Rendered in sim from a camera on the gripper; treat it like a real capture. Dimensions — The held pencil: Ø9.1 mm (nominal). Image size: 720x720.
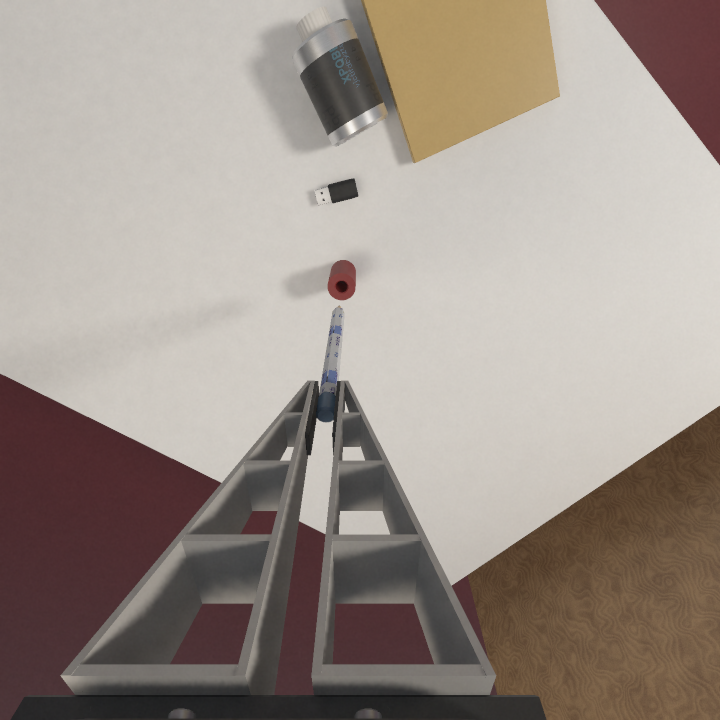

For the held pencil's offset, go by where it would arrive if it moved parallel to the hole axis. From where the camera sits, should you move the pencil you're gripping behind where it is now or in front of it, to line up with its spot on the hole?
In front
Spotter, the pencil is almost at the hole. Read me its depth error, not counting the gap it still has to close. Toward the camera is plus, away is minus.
-3 mm
